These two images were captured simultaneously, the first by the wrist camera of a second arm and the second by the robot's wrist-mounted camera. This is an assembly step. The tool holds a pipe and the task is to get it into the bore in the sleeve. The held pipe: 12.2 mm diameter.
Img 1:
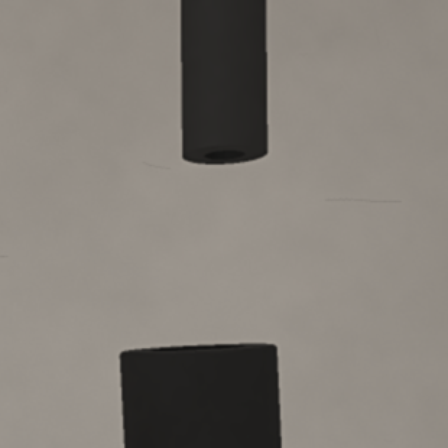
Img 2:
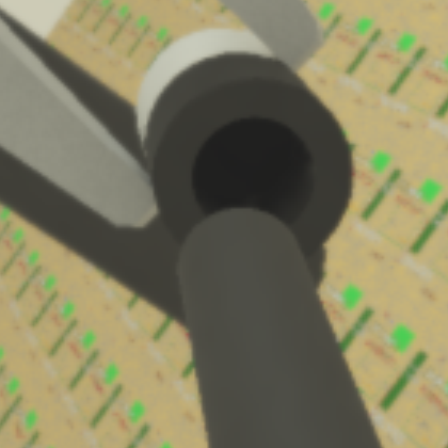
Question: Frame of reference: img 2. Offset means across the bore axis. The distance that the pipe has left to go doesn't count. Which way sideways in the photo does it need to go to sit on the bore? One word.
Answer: right

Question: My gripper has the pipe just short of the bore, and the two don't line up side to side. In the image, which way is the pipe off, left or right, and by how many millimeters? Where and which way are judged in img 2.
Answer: Left, 4.1 mm

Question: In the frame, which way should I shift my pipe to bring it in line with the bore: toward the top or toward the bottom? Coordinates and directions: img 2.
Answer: top

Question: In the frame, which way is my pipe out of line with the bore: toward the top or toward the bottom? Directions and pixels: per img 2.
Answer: bottom

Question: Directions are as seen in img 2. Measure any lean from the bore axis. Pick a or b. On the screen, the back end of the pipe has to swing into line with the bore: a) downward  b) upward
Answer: b

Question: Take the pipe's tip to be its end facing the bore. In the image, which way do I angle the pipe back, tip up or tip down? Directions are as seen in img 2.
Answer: Tip down
